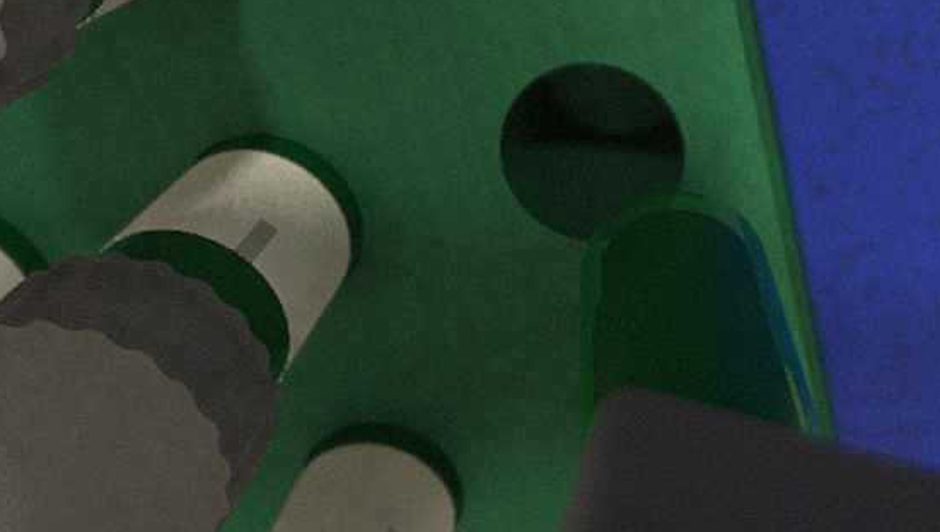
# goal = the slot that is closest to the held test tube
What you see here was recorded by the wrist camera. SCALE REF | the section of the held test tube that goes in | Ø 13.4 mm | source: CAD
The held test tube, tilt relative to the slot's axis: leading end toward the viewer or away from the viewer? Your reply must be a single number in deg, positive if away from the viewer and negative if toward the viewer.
0
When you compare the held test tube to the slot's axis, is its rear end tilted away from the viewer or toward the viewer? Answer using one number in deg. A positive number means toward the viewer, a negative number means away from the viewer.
0
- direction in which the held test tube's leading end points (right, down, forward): [-0.10, -0.51, 0.86]
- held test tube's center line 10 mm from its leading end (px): [684, 341]
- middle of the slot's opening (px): [592, 155]
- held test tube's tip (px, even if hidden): [674, 274]
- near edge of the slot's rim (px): [605, 63]
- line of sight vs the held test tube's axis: 26°
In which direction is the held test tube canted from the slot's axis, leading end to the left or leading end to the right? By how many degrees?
left, 6°
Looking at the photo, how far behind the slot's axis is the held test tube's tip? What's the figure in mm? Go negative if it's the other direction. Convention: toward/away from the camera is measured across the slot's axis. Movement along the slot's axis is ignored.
4.4
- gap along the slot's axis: 9.4 mm
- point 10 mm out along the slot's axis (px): [580, 202]
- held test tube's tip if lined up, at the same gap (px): [580, 199]
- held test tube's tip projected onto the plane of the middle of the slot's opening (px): [677, 225]
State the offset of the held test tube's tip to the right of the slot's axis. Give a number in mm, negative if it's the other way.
7.3
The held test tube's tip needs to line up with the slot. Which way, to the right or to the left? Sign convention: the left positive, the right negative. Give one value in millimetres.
7.3
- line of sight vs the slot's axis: 19°
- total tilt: 6°
